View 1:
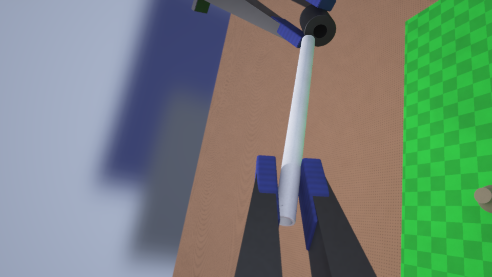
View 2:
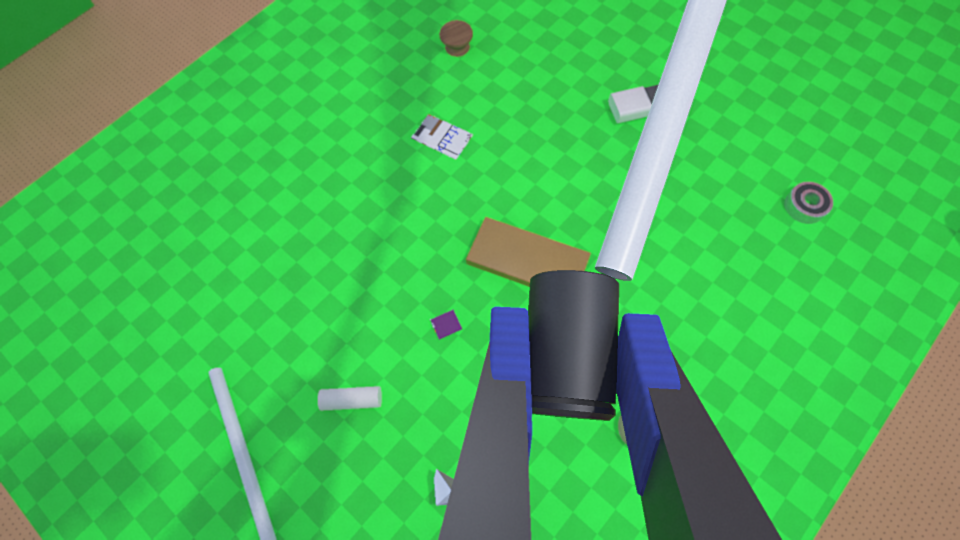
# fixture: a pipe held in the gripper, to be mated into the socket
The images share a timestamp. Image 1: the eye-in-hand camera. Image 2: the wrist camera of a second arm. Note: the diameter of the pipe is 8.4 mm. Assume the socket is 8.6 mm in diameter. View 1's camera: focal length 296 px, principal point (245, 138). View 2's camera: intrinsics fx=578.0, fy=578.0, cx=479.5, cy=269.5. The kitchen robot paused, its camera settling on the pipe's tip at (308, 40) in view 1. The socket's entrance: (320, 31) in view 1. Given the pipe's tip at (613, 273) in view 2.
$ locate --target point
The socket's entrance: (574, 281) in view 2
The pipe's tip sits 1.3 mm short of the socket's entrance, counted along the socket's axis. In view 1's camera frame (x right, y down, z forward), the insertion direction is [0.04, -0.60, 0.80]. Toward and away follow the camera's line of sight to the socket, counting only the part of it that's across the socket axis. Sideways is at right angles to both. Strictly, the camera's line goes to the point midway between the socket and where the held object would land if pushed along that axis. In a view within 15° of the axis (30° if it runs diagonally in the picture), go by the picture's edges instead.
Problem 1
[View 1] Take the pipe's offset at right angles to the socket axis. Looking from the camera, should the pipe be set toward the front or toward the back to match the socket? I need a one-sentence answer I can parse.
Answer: It should be set toward the front.
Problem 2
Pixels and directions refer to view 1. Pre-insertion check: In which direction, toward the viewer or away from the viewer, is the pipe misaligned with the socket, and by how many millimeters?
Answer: Away from the viewer, 1 mm
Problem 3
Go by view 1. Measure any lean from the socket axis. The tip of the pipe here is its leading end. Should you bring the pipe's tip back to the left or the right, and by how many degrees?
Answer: The left, 15°
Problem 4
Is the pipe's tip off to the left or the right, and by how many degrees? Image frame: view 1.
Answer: The right, 15°
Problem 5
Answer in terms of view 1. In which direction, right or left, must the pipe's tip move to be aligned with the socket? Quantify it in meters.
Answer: right, 0.009 m
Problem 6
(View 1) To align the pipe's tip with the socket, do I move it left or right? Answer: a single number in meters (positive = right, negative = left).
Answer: 0.009
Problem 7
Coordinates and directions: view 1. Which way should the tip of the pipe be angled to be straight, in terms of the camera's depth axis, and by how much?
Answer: Away from the camera, 6°
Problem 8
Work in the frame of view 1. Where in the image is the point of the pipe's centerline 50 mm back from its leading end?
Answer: (301, 91)
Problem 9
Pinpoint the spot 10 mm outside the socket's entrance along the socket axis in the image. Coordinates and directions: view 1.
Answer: (322, 36)
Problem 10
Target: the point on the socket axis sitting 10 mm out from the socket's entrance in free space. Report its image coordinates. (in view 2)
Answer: (576, 238)
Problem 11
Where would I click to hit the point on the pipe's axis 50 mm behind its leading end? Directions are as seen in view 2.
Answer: (681, 74)
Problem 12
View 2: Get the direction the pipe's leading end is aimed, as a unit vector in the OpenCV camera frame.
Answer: [-0.35, 0.92, -0.16]
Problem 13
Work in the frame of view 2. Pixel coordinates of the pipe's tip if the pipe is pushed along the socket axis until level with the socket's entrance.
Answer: (613, 279)
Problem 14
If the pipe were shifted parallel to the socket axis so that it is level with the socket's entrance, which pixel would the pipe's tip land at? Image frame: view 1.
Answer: (308, 40)
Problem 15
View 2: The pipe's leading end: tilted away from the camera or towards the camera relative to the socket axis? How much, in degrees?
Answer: away, 1°
